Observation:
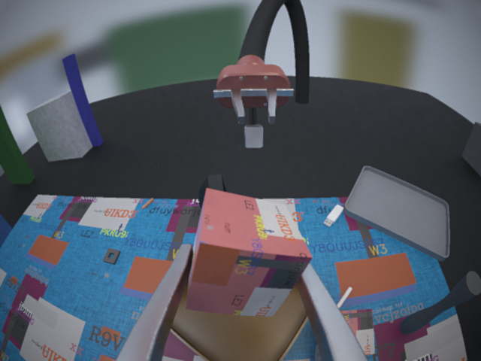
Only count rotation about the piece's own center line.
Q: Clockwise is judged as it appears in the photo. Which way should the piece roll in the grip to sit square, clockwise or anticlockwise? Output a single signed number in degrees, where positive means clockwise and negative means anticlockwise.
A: -16.2
